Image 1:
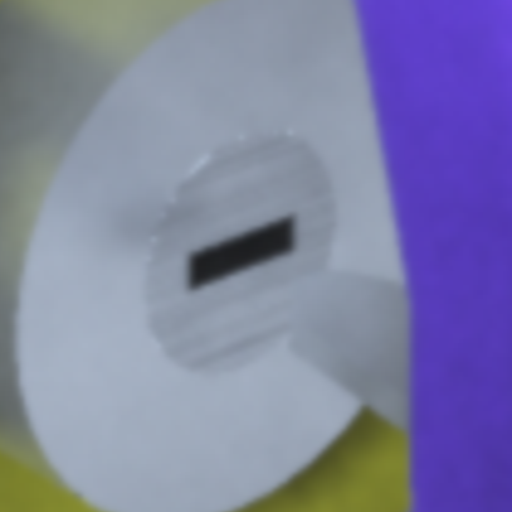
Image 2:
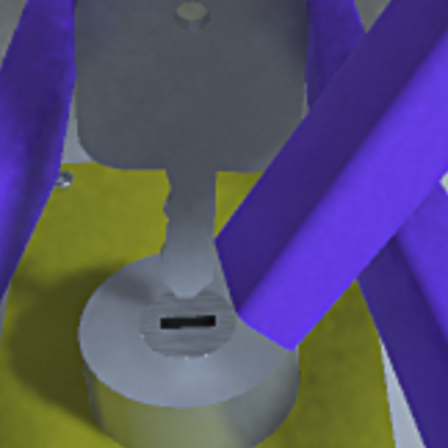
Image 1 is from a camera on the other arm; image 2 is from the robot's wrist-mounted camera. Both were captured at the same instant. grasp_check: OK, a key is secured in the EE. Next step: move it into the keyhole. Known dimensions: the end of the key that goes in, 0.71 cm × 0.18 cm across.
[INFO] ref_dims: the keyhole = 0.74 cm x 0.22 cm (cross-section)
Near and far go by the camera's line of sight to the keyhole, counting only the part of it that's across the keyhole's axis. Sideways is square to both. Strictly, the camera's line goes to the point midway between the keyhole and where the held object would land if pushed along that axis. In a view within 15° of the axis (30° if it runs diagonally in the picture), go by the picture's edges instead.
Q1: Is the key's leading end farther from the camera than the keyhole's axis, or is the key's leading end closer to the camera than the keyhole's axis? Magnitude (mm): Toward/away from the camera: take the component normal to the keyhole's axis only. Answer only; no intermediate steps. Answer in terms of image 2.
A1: 0.0 mm
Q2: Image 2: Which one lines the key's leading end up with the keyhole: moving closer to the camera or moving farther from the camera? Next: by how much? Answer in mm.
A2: 0.0 mm
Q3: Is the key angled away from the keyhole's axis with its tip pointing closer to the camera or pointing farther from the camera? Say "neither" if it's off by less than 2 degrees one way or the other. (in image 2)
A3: closer
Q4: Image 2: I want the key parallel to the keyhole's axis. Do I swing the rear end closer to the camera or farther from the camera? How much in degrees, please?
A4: 3 degrees closer
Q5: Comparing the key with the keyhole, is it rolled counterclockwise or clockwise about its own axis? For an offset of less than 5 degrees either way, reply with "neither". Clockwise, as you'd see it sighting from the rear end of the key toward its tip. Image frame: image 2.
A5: neither
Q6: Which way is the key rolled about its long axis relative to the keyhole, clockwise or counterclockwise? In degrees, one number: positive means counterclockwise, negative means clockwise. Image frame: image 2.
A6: 0
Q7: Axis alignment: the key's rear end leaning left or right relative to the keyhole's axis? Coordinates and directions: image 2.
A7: right
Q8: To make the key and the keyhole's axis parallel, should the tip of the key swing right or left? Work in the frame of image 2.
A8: right
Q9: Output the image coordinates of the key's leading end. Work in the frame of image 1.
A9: (310,289)
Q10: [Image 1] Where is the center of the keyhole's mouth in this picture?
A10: (241,252)
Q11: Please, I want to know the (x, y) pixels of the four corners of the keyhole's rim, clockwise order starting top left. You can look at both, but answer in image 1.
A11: (186,254), (295,212), (295,250), (186,293)
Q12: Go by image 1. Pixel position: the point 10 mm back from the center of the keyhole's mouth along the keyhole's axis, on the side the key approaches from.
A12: (373,319)
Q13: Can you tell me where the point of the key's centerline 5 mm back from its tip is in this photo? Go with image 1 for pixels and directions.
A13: (370,330)
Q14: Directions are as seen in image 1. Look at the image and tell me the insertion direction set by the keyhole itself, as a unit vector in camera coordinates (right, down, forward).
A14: [-0.69, -0.19, 0.70]
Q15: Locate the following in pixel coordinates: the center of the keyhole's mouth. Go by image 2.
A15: (187,322)
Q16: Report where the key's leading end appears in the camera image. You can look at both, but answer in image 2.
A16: (185,292)
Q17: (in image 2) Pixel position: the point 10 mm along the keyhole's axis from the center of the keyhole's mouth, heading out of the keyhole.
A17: (182,266)
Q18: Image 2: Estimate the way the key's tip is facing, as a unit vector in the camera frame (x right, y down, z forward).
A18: [-0.03, 0.88, 0.48]
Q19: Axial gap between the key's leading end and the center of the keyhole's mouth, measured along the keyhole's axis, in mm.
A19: 5.4 mm
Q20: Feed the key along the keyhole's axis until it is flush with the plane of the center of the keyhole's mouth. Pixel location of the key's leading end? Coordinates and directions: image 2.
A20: (188,322)
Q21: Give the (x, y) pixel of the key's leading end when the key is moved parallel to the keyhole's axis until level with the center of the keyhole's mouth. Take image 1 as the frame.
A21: (240,253)
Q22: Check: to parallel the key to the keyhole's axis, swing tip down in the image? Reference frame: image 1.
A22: yes
